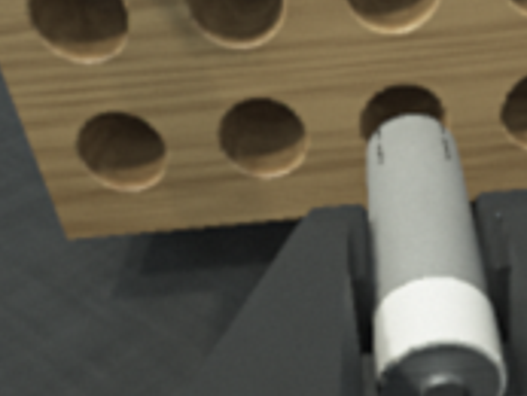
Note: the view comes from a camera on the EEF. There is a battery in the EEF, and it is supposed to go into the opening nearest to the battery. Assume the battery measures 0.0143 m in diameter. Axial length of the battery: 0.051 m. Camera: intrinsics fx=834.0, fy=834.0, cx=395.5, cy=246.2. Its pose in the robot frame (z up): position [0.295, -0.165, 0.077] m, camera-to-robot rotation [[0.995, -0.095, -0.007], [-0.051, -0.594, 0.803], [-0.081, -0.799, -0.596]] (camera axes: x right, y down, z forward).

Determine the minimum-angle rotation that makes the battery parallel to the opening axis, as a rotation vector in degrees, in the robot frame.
[0, 0, 0]
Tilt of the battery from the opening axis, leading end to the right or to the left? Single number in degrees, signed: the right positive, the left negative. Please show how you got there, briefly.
Leading end at (411, 155)
30 mm back along its center line: (427, 273)
If it were straight, that would be at (427, 273)
The difference has a component of 0.0 px to the left
At about 7.81 px/mm, that's 0.0 / 7.81 = 0.0 mm
Its tail end leans asin(0.0 / 30) = 0° that way
Answer: 0
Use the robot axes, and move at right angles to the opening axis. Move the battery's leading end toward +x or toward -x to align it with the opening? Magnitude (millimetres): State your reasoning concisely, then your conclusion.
Move to the right ≈ -0.6 mm, along [1.00, 0.00, 0.04]
Move further from the camera ≈ 2.1 mm, along [0.04, 0.00, -1.00]
x: -0.6 × 1.0 + 2.1 × 0.04 = -0.5 mm
Answer: 0.5 mm -x
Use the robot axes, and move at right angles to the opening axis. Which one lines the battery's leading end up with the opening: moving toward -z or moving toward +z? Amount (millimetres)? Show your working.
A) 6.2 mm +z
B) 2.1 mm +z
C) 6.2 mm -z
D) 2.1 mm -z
Move to the right ≈ -0.6 mm, along [1.00, 0.00, 0.04]
Move further from the camera ≈ 2.1 mm, along [0.04, 0.00, -1.00]
z: -0.6 × 0.04 + 2.1 × -1.0 = -2.1 mm
Answer: D
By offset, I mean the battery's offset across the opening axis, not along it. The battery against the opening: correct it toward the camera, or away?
away
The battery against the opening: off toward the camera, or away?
toward the camera
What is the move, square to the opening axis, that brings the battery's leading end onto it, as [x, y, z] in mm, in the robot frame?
[-0.6, 0.0, -2.1]
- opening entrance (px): (404, 125)
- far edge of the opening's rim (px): (408, 161)
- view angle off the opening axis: 28°
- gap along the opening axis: 14.0 mm
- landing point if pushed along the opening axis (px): (406, 113)
